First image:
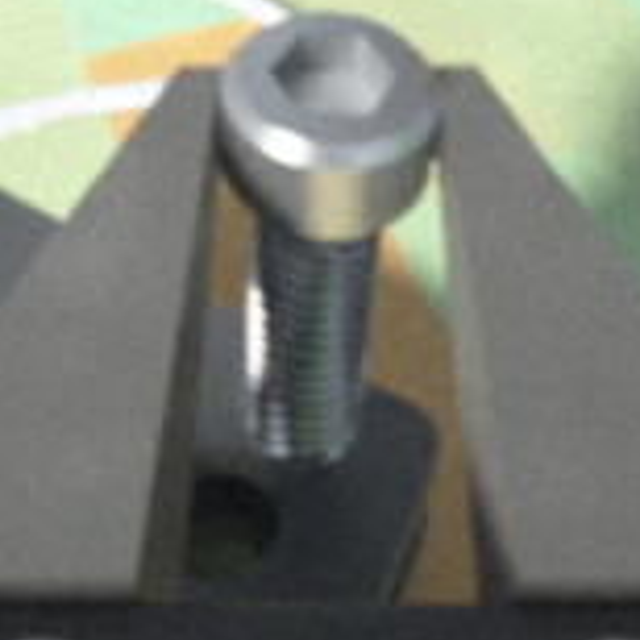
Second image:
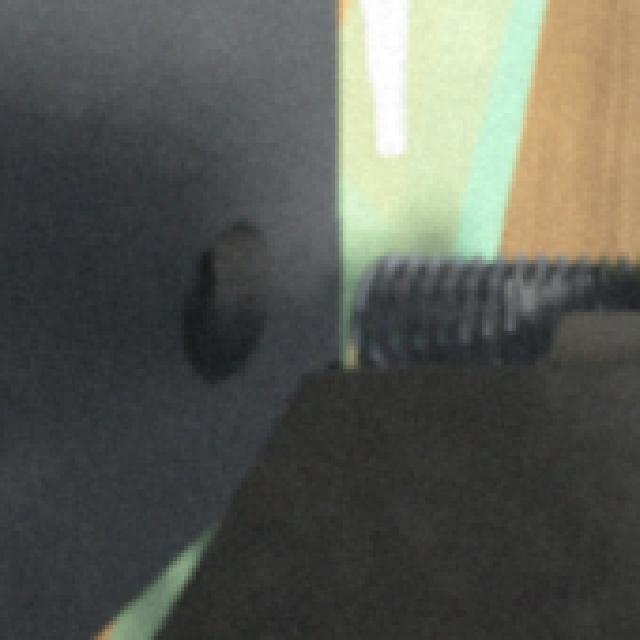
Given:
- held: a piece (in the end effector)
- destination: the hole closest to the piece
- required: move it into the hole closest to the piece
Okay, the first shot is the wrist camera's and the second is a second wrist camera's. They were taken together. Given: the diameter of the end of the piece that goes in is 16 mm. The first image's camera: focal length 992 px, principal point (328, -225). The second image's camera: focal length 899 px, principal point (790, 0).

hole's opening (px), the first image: (219, 509)
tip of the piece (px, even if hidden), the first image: (300, 412)
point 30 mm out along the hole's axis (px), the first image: (217, 368)
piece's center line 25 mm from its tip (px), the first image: (312, 283)
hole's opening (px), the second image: (232, 300)
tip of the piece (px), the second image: (372, 319)
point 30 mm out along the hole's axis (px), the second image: (508, 299)
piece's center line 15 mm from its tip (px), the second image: (498, 318)
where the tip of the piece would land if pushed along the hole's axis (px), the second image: (285, 320)
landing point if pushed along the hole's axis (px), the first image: (298, 457)
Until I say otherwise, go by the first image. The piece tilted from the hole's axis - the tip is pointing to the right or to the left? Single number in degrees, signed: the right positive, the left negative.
-2.1
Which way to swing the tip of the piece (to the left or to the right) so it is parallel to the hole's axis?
right
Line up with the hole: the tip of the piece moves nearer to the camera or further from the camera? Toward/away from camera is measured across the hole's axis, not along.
nearer
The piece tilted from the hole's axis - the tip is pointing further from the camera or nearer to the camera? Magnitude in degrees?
1.9° nearer
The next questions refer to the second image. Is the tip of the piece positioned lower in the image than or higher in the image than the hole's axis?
lower
